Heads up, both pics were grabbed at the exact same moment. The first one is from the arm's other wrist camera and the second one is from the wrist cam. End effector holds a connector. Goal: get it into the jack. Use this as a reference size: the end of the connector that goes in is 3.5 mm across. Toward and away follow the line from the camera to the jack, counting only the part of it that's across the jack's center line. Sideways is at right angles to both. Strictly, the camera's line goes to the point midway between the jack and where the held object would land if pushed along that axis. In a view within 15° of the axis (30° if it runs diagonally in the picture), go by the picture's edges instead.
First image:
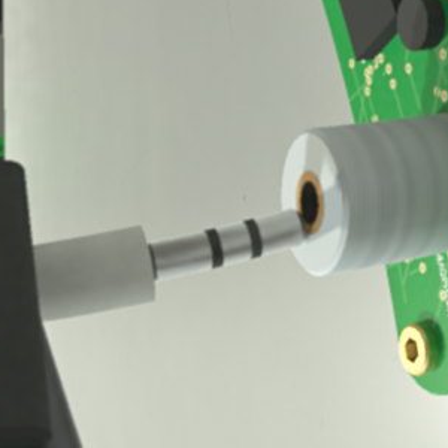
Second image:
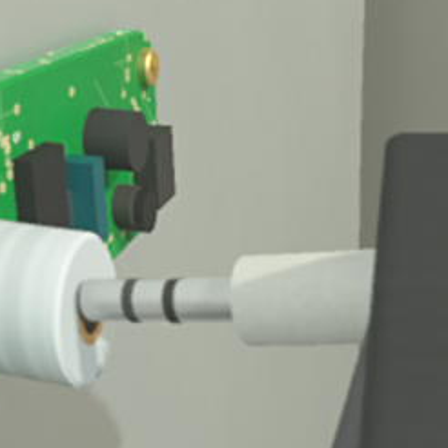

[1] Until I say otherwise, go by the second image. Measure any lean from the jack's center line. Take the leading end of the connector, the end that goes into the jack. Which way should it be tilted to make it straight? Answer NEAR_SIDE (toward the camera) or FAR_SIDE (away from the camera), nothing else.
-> NEAR_SIDE
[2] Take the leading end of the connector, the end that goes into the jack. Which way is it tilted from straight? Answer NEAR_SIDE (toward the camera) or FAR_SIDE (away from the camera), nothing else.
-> FAR_SIDE
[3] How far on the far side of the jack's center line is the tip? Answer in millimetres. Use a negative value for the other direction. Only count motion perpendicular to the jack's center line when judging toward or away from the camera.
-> -2.2
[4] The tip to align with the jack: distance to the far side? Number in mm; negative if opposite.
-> 2.2
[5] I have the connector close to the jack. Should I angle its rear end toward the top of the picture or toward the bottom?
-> Bottom
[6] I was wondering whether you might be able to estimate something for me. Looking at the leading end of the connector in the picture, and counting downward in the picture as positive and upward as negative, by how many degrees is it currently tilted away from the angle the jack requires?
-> +5°
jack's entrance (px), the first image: (309, 202)
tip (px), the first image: (300, 225)
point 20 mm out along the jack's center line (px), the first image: (83, 221)
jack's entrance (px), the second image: (90, 311)
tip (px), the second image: (85, 299)
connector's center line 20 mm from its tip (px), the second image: (326, 298)
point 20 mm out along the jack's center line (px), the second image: (335, 334)
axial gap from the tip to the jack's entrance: 0.4 mm
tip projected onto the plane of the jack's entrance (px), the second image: (81, 298)
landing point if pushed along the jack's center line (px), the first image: (304, 225)
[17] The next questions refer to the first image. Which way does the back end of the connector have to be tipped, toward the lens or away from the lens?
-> Toward the lens
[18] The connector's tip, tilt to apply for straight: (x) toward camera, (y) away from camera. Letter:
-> y
